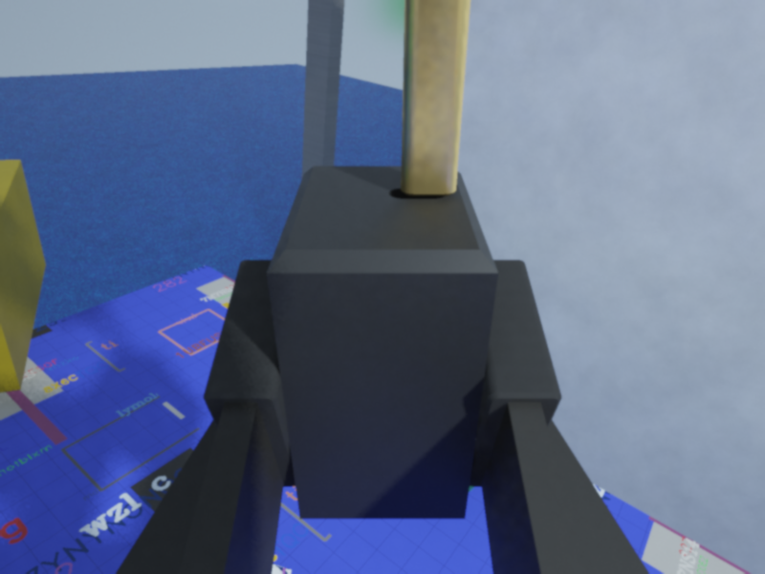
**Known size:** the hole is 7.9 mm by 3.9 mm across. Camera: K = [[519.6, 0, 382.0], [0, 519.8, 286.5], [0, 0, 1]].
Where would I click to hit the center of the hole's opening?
[417, 193]
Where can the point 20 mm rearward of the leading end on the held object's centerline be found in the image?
[436, 28]
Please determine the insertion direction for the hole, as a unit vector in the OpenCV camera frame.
[0.00, 0.85, 0.53]
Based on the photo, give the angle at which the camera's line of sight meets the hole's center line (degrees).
68 degrees
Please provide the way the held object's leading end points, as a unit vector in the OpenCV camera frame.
[0.00, 0.85, 0.53]
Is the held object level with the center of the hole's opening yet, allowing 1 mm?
Yes
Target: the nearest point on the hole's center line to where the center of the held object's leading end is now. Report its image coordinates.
[417, 192]
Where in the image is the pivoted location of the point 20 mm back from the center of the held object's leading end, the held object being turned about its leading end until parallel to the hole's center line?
[436, 28]
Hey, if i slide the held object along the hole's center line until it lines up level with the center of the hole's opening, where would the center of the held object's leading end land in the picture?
[428, 193]
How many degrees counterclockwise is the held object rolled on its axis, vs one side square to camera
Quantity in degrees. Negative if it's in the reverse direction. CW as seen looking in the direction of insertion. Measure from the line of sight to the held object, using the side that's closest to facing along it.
5
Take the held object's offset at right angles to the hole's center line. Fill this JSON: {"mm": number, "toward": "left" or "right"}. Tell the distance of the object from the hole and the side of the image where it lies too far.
{"mm": 1, "toward": "right"}
